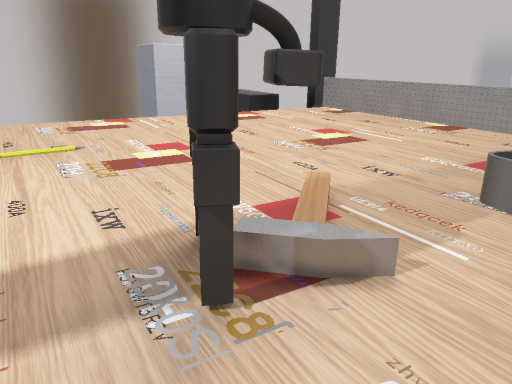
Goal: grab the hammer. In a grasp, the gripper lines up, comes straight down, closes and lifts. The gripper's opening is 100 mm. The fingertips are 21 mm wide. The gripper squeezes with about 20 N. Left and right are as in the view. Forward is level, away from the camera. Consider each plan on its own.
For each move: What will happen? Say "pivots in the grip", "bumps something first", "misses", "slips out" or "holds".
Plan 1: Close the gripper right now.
misses
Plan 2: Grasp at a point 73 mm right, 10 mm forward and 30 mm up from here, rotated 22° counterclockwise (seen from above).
misses
